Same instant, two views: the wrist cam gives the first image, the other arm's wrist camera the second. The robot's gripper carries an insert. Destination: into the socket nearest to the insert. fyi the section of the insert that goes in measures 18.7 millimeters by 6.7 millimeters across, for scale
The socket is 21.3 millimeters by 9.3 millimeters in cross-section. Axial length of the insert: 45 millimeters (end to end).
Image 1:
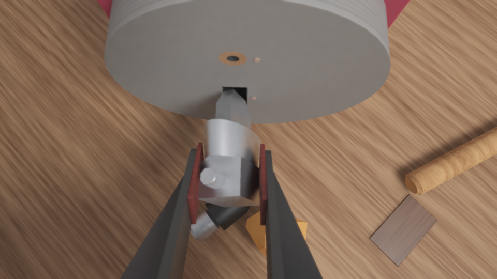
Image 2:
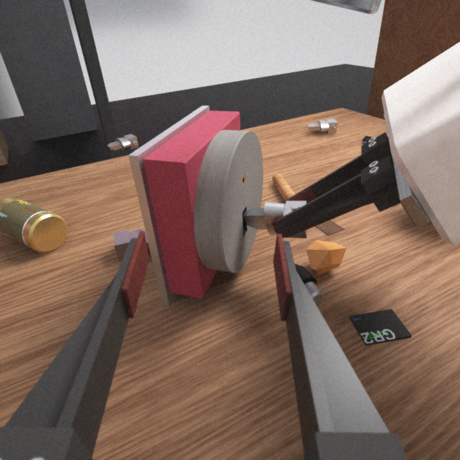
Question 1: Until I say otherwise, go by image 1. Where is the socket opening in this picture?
(235, 97)

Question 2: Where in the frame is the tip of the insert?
(235, 96)

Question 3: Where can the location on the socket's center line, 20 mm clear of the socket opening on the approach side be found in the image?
(233, 142)

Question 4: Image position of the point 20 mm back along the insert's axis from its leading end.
(233, 140)

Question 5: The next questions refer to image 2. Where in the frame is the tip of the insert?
(245, 218)

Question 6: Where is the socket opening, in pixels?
(244, 221)

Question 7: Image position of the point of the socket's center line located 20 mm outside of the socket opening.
(270, 225)

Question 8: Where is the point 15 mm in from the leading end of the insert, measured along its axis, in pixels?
(265, 219)

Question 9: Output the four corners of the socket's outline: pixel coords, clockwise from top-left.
(246, 206), (246, 230), (243, 237), (242, 212)

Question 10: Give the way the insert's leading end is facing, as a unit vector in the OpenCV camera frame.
[-0.94, -0.03, 0.35]

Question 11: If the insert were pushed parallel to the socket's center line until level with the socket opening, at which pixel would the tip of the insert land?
(244, 218)

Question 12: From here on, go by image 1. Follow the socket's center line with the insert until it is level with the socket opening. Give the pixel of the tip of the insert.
(235, 94)

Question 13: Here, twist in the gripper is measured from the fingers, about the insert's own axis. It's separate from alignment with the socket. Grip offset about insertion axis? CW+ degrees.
-25°

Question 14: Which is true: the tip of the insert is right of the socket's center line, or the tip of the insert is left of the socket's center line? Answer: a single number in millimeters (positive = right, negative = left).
-0.2

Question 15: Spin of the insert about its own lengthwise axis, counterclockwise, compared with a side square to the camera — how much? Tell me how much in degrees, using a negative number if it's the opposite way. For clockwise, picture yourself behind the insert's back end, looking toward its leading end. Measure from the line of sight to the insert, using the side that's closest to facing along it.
28

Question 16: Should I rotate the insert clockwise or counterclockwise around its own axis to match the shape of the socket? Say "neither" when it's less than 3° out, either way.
clockwise

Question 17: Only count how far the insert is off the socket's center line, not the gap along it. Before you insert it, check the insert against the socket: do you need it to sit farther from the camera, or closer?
Farther

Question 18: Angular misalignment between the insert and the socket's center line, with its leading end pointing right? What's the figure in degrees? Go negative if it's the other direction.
-1

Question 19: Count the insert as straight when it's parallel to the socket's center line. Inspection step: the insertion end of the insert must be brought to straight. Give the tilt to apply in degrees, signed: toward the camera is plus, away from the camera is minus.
6°

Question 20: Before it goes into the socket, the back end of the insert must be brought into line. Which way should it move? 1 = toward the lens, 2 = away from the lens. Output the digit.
2

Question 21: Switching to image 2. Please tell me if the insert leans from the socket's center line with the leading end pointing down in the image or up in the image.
down

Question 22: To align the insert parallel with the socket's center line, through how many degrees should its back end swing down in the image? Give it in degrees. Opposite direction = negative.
6
